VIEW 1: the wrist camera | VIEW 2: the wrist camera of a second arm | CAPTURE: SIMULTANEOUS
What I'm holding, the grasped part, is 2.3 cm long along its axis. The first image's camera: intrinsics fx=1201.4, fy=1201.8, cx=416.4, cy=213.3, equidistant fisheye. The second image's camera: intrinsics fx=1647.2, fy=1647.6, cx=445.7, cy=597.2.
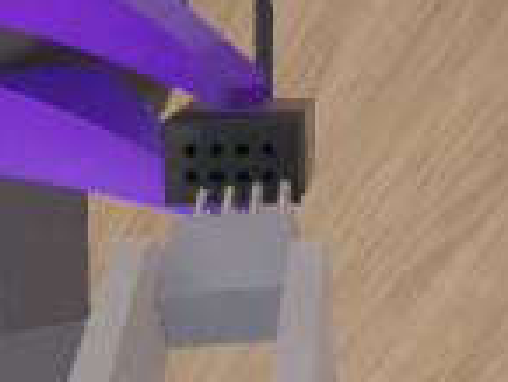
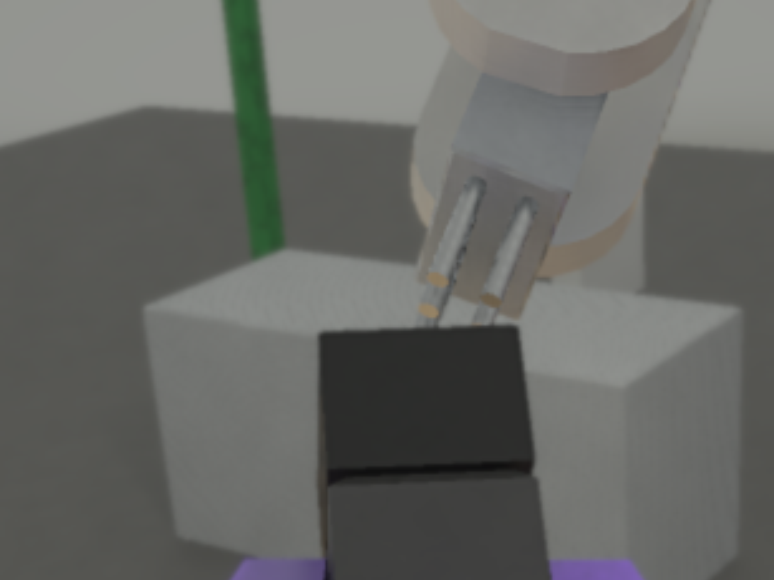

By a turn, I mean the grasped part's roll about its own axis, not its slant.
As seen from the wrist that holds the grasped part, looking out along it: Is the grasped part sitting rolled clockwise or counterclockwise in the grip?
Counterclockwise
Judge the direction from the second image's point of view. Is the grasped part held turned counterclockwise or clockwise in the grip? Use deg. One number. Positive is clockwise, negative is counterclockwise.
6
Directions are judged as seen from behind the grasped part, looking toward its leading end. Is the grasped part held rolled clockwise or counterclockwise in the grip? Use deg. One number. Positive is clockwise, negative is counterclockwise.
-6
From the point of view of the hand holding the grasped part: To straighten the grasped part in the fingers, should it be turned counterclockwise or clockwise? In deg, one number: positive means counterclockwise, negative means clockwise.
-6
